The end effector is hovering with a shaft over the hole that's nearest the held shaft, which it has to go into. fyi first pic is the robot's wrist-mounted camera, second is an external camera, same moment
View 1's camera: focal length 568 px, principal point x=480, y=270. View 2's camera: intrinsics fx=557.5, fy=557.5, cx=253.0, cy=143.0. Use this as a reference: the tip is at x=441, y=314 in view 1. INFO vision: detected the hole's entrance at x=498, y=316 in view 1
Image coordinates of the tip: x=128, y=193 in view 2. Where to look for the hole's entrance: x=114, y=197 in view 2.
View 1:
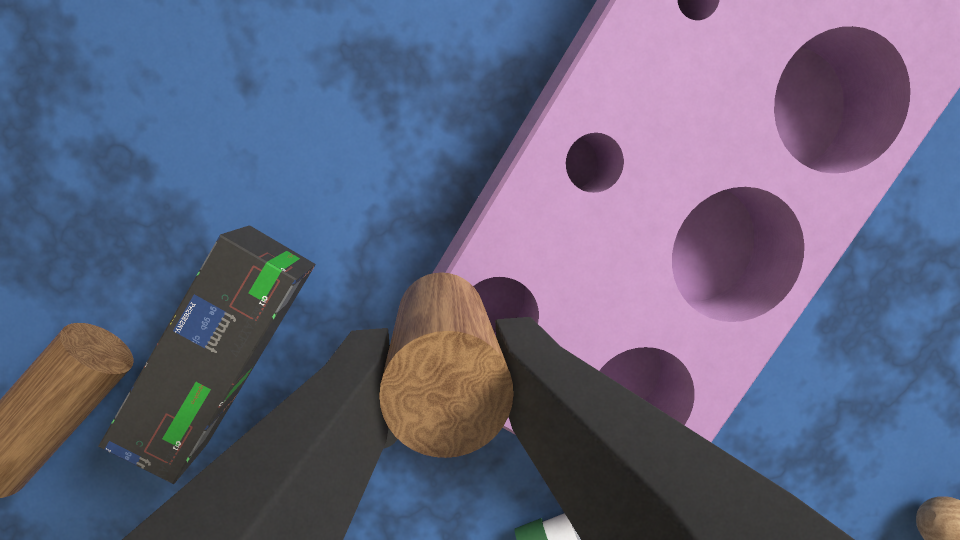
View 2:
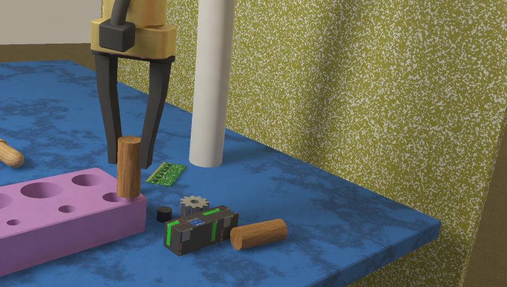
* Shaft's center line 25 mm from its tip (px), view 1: x=442, y=337
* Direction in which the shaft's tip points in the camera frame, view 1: [-0.08, -0.17, 0.98]
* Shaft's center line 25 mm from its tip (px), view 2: x=129, y=173
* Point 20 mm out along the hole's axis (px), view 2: x=114, y=181
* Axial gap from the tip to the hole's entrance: 11 mm
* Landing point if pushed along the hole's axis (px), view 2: x=128, y=201
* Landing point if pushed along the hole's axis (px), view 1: x=441, y=306

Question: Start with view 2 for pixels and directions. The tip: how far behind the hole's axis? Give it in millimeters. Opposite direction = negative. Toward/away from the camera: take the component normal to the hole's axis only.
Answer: -11

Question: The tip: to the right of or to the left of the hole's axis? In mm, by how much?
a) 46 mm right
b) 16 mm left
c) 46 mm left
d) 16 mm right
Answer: d

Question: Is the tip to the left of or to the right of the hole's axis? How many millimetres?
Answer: 16 mm right

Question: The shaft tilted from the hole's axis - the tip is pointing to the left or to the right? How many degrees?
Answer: 1 degree right

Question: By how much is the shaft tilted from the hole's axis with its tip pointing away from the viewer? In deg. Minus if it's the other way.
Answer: 0
